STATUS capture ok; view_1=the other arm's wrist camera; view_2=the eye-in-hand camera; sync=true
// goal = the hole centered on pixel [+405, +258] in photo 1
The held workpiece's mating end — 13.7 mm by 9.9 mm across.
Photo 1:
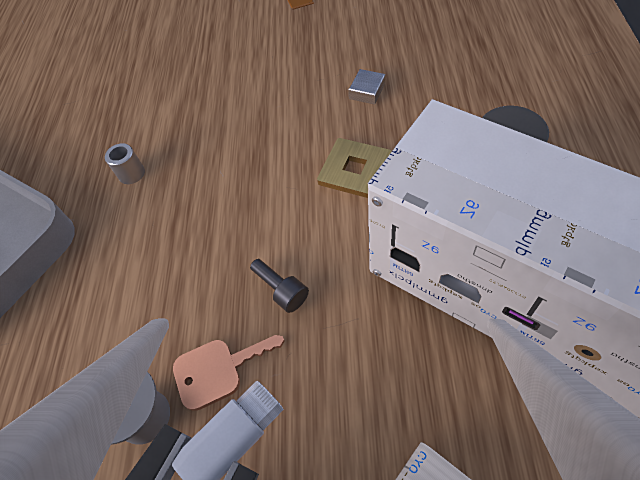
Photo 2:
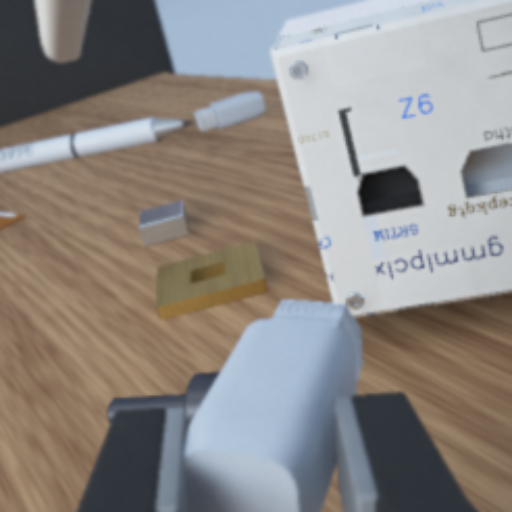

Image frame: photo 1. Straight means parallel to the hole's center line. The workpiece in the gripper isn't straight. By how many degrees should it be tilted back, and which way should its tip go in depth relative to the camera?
2°, tip away from the camera
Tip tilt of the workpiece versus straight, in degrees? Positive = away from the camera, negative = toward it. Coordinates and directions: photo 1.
-2°
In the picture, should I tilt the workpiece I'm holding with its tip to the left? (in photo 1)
Yes
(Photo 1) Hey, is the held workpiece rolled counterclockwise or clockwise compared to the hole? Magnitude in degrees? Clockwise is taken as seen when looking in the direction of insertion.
clockwise, 10 degrees
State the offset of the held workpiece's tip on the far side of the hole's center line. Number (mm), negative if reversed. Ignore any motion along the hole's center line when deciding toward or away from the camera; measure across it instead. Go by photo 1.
-3.6
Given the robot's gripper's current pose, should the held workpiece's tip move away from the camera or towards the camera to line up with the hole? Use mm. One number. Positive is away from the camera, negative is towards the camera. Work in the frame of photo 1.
3.6
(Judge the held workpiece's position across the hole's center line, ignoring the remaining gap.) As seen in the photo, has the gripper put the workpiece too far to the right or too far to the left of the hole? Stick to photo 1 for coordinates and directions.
It has put it too far to the left.
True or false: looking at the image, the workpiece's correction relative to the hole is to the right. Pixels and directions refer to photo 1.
True
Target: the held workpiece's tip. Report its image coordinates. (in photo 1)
(270, 394)
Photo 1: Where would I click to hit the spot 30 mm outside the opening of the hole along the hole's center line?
(368, 313)
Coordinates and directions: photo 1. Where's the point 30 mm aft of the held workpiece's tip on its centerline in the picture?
(206, 458)
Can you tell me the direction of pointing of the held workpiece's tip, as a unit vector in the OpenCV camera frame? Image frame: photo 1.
[0.70, -0.64, 0.33]
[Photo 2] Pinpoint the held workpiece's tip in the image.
(316, 330)
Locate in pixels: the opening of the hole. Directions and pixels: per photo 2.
(388, 190)
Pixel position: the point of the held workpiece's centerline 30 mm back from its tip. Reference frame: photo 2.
(261, 453)
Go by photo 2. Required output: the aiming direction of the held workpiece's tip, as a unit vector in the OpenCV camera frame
[0.34, -0.30, 0.89]
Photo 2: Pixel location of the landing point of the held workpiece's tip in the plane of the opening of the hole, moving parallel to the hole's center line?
(331, 172)
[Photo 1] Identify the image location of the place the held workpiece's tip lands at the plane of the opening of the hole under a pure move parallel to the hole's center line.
(381, 237)
